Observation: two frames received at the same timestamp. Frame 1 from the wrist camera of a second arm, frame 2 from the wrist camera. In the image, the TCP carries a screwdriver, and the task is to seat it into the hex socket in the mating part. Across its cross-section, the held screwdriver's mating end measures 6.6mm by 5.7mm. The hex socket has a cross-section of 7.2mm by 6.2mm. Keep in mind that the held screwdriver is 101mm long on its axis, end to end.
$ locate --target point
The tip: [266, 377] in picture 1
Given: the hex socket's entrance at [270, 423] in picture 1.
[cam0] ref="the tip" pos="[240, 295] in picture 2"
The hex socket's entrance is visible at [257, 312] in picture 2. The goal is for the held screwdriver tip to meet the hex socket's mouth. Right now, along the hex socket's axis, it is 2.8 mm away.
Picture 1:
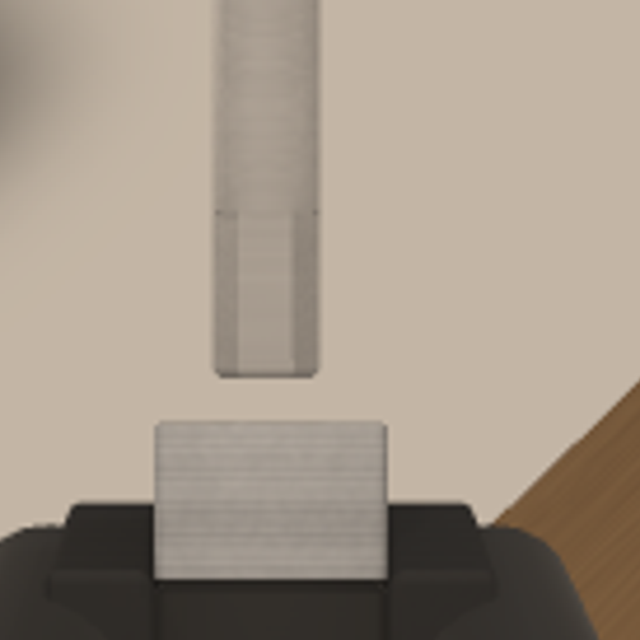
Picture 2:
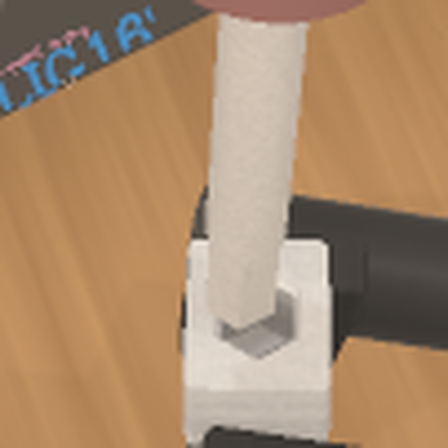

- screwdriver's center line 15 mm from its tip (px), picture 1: [265, 132]
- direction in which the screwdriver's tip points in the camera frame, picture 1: [0.00, 1.00, 0.03]
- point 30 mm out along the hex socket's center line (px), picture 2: [258, 89]
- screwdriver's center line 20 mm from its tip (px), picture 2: [252, 150]
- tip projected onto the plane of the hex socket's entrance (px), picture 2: [240, 314]
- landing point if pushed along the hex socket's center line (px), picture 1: [266, 423]

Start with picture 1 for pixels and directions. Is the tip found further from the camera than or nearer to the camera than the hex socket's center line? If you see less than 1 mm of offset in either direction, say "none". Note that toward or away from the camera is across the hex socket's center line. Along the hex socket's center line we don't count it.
further

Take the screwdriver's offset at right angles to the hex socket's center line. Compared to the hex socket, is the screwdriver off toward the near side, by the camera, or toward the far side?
Toward the far side, 1.5 mm.

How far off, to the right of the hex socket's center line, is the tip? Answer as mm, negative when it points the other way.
-0.3

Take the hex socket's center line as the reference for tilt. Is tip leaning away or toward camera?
away

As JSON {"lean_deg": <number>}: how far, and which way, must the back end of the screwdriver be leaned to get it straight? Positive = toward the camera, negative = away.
{"lean_deg": -3}

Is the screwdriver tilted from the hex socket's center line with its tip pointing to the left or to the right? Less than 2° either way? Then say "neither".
neither

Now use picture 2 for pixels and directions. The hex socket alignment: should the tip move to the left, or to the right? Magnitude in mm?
1.5 mm right

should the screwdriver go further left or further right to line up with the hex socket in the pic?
further right
